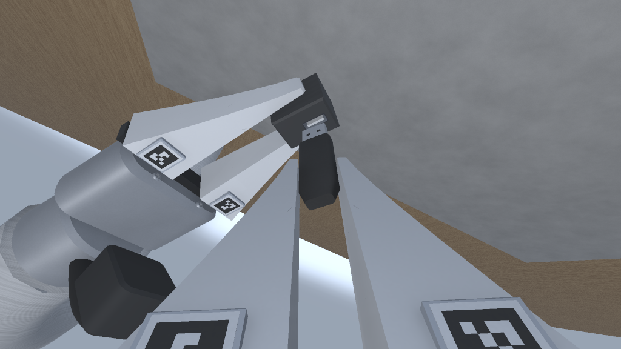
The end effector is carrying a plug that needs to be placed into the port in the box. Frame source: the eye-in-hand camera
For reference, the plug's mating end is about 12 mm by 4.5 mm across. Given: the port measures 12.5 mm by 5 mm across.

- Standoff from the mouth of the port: 10.6 mm
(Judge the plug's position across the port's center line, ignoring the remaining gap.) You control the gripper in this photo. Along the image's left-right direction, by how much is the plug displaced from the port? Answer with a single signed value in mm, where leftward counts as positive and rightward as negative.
+1.2 mm
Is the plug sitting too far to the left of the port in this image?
Yes
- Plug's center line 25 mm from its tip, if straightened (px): [323, 165]
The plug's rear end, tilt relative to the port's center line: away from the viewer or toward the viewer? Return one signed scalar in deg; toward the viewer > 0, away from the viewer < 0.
+10
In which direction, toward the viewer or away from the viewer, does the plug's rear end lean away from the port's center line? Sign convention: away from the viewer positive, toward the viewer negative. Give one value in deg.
-10
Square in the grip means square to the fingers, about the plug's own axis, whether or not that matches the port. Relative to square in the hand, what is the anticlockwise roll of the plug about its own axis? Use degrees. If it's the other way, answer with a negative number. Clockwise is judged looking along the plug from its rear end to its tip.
+22
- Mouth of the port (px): [315, 122]
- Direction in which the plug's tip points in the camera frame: [-0.03, -0.64, 0.77]
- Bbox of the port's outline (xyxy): [302, 113, 327, 130]
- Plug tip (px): [314, 130]
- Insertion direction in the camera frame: [-0.14, -0.74, 0.66]
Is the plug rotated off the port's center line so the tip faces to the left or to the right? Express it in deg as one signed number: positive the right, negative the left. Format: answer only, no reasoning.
+5
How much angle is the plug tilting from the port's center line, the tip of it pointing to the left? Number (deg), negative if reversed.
-5
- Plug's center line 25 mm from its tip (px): [316, 160]
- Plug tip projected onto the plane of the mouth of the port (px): [311, 117]
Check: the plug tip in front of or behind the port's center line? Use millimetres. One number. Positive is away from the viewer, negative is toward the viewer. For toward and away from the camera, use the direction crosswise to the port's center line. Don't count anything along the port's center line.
-3.7
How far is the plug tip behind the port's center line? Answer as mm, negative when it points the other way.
-3.7
